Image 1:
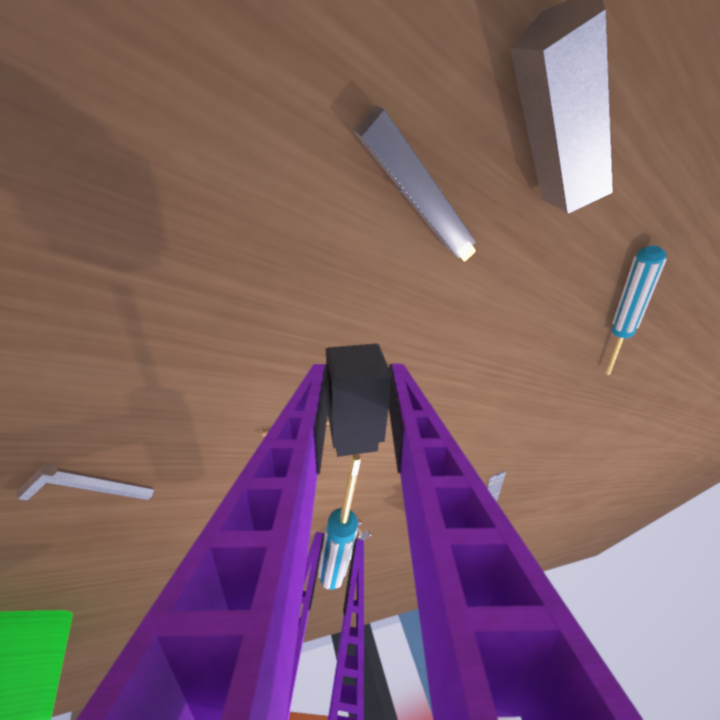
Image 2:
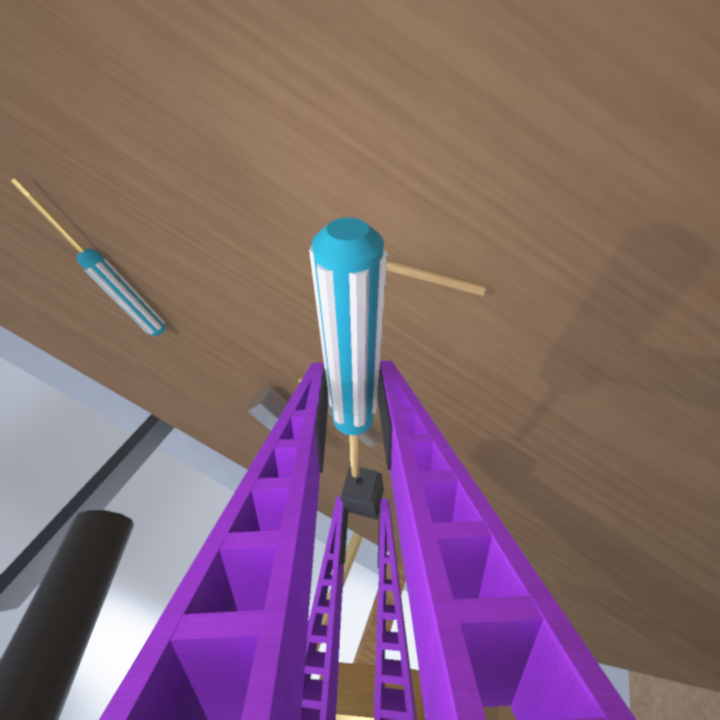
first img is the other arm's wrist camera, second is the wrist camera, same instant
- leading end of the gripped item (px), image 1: [356, 456]
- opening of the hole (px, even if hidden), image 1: [354, 438]
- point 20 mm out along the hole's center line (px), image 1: [353, 472]
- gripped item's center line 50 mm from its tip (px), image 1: [343, 519]
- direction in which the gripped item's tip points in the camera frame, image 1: [0.14, -0.76, -0.64]
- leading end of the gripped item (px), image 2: [355, 473]
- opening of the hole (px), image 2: [359, 481]
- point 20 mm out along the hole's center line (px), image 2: [355, 467]
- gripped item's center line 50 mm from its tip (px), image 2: [353, 420]
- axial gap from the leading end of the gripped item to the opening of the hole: 10.4 mm
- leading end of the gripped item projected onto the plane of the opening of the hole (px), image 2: [357, 481]
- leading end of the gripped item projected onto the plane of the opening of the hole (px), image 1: [357, 438]
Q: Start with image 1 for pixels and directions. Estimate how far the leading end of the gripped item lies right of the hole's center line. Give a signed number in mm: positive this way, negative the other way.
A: 1.1
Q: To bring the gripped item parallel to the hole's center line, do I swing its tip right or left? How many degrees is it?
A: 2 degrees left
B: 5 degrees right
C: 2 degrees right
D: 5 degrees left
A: D
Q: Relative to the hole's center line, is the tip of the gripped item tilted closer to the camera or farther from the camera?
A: closer
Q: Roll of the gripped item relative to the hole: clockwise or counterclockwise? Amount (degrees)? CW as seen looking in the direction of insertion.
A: Hard to tell from this view: somewhere between 25 degrees clockwise and 5 degrees counterclockwise. I'd look again from closer, or from another side.
